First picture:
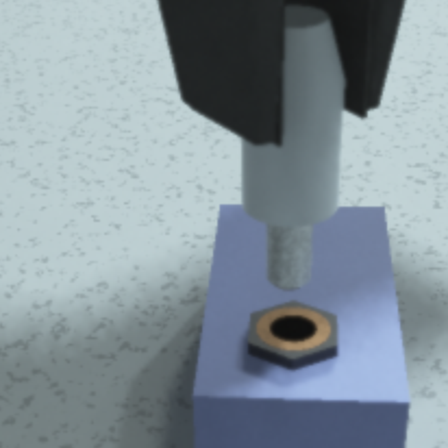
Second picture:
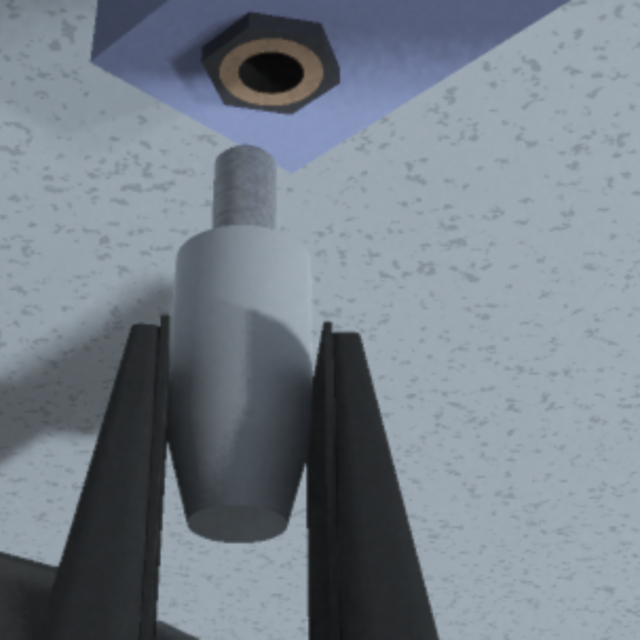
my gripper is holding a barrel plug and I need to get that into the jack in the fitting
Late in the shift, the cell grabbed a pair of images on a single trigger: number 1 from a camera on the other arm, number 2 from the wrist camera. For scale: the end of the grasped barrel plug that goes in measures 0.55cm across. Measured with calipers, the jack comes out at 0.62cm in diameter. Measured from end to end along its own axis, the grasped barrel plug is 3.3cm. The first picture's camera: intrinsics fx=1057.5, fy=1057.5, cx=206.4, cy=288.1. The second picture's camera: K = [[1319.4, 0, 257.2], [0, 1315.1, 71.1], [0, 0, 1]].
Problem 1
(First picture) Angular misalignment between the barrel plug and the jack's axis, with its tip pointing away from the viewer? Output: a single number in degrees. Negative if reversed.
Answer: 0
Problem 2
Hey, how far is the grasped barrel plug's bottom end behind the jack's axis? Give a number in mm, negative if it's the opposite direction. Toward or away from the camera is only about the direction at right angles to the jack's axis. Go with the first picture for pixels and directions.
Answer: -3
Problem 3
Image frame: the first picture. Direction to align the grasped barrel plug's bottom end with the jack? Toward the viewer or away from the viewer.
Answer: Away
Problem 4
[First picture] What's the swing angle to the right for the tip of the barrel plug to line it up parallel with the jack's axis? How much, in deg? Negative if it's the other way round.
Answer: 0
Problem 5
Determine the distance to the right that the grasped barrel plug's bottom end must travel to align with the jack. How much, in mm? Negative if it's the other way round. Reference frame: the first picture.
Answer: 1
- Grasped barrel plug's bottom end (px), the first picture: [288, 281]
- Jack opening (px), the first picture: [293, 328]
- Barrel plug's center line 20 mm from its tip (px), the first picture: [291, 132]
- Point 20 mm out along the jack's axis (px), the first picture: [296, 191]
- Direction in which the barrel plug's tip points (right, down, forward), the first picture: [0.03, 0.84, 0.54]
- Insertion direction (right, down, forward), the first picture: [0.03, 0.84, 0.54]
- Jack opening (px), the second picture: [271, 72]
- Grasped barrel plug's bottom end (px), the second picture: [245, 157]
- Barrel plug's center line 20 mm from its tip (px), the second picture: [241, 359]
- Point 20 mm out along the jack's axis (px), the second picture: [269, 256]
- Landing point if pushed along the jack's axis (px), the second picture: [247, 82]
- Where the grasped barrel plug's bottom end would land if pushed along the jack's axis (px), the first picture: [287, 339]
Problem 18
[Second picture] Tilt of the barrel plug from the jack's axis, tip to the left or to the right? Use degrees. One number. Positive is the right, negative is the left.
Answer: 0
